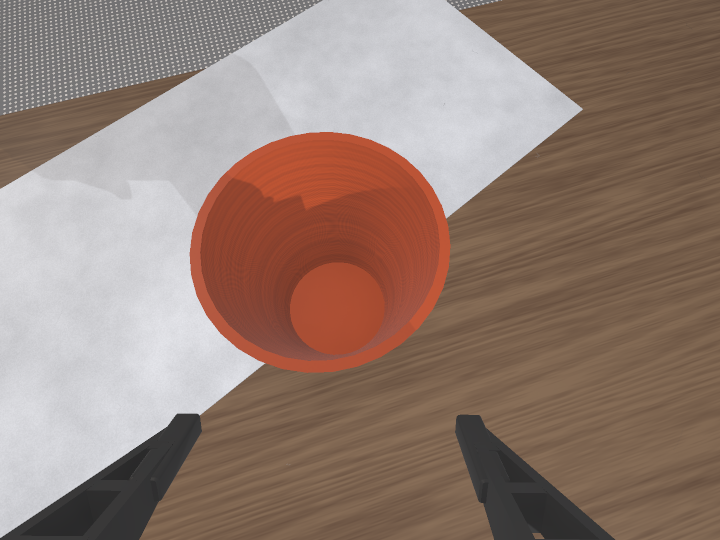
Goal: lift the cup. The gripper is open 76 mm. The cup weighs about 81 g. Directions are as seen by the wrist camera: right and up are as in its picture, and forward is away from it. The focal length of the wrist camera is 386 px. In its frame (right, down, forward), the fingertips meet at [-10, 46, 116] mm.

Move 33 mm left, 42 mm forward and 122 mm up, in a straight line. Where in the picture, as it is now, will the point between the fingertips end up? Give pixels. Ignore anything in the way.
[256, 84]

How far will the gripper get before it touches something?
About 33 mm

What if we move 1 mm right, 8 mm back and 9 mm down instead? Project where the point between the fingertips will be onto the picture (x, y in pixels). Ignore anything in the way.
[329, 467]

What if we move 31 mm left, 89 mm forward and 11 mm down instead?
[283, 378]

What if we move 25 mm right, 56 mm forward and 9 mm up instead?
[396, 352]

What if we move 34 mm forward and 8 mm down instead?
[335, 409]

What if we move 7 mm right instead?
[351, 423]

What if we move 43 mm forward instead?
[336, 381]

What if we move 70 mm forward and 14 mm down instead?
[340, 394]

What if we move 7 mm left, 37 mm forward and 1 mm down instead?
[318, 389]
